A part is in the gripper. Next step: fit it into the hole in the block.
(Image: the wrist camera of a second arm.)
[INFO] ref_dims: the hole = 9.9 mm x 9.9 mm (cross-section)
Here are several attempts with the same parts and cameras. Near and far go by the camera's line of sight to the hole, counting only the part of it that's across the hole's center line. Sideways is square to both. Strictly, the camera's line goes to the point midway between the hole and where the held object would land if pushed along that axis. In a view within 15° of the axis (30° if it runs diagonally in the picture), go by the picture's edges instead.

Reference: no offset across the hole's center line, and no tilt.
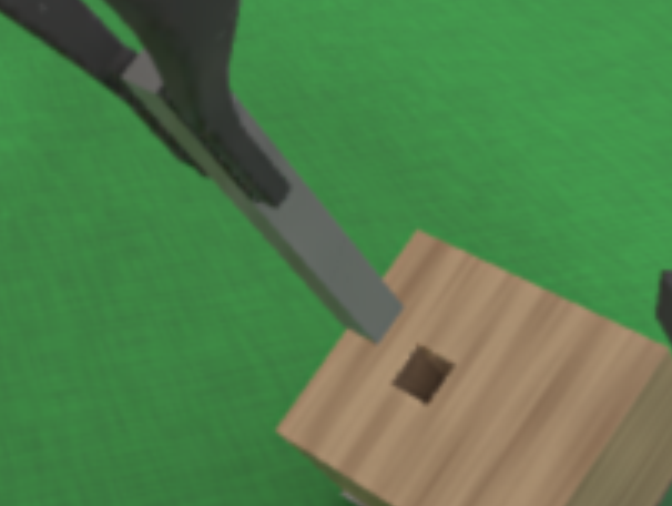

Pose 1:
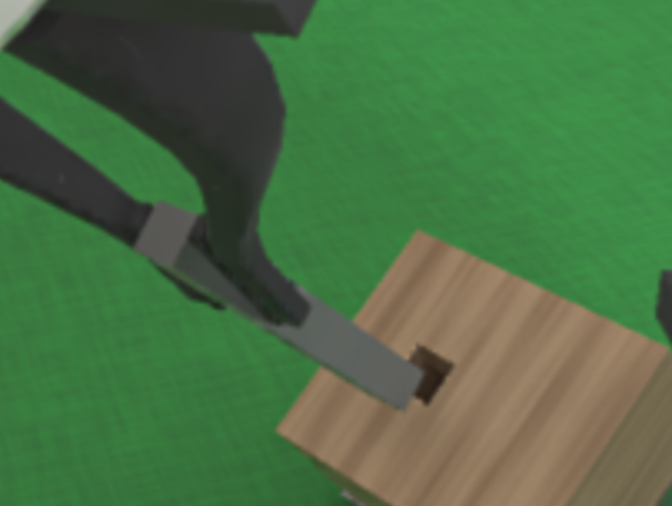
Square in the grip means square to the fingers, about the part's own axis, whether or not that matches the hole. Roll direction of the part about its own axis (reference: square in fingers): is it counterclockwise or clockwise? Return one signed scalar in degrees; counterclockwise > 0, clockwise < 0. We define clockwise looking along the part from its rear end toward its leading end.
-8

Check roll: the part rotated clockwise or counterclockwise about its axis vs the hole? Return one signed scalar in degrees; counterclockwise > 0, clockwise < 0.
5

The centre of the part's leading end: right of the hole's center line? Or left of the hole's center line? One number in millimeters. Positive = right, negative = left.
-5.1

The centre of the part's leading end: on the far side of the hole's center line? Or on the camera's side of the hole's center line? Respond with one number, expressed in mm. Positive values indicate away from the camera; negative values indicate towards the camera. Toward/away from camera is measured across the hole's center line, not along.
-1.1

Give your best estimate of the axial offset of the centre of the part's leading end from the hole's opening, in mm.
5.0 mm

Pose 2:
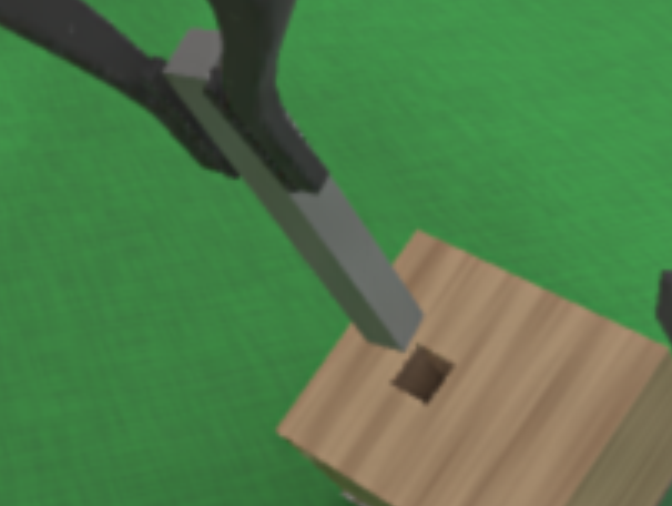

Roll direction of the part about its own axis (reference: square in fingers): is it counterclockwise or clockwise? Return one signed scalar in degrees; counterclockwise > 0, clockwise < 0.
0

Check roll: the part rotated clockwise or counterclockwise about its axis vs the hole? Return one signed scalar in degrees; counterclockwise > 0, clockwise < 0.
11

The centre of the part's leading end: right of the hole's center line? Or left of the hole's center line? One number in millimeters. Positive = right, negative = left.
1.8

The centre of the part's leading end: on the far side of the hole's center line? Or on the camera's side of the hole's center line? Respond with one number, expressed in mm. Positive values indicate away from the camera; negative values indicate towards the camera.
0.5

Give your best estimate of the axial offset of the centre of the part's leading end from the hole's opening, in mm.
17.4 mm

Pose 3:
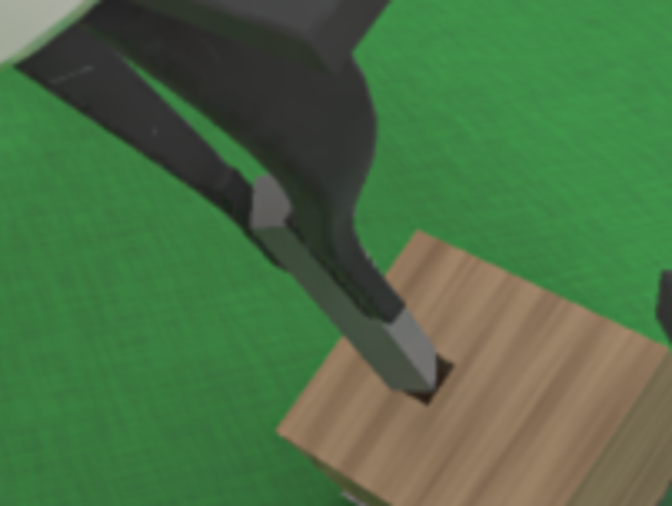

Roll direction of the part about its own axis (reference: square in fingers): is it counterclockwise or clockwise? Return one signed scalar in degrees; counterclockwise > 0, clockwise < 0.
31

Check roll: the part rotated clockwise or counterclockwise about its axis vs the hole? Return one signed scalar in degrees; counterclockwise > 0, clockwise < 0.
32

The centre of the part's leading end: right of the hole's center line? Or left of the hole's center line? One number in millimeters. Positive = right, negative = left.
-0.8

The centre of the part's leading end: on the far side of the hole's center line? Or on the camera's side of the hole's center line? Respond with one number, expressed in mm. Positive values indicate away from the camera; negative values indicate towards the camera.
1.2

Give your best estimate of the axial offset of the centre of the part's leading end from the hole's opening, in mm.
1.1 mm
